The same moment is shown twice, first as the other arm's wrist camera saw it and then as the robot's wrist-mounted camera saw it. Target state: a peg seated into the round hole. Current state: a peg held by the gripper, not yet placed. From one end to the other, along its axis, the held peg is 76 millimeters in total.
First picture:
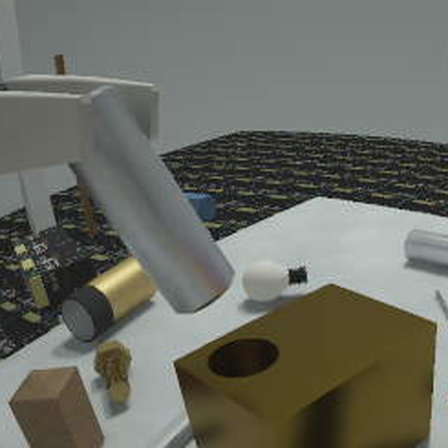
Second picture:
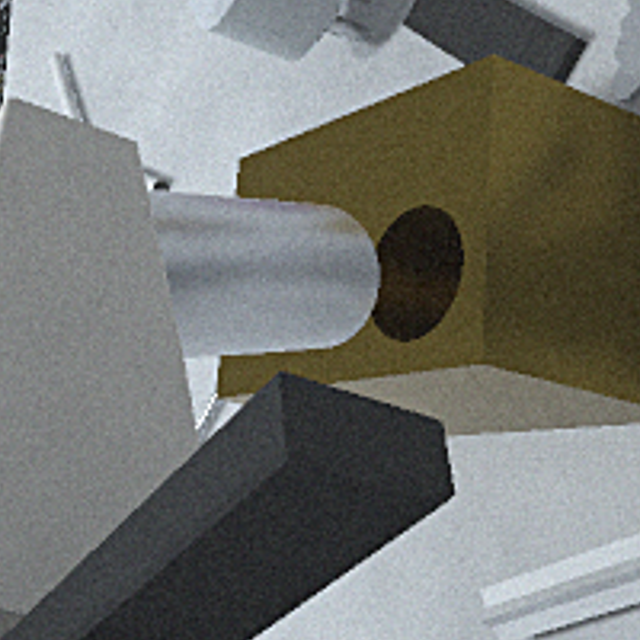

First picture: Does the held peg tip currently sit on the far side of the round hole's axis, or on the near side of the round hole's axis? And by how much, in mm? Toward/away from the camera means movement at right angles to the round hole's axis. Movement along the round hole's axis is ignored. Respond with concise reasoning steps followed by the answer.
The first picture: tip at [207, 295], round hole at [243, 356]
The second picture: tip at [322, 276], round hole at [413, 273]
Let g be the gap along the axis, d the offset away from the first picture's camera, and s the offset to the right in the first picture
s ≈ -8.2 mm
In the first picture it looks 22.5 mm out along the axis: 0.85 g + 0.52 d + 0.01 s = 22.5
In the second picture it looks 4.8 mm across the axis (down is positive): 0.98 d - 0.19 s = 4.8
Solving: g = 24.5 mm, d = 3.3 mm
Answer: 3.3 mm to the far side
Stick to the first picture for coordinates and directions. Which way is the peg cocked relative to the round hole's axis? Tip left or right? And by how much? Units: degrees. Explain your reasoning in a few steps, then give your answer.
Tip at [207, 295]
50 mm back along its center line: [121, 171]
If it were straight, that would be at [183, 147]
The difference has a component of 65.7 px left
At about 3.34 px/mm, that's 65.7 / 3.34 = 19.7 mm
Its back end leans asin(19.7 / 50) = 23° that way, so its tip points right
Answer: 23° right
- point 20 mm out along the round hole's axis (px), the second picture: [326, 247]
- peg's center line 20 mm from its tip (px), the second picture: [252, 275]
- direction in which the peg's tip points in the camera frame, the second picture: [0.65, 0.04, 0.76]
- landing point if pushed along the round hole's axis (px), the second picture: [431, 306]
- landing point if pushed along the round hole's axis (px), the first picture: [219, 356]
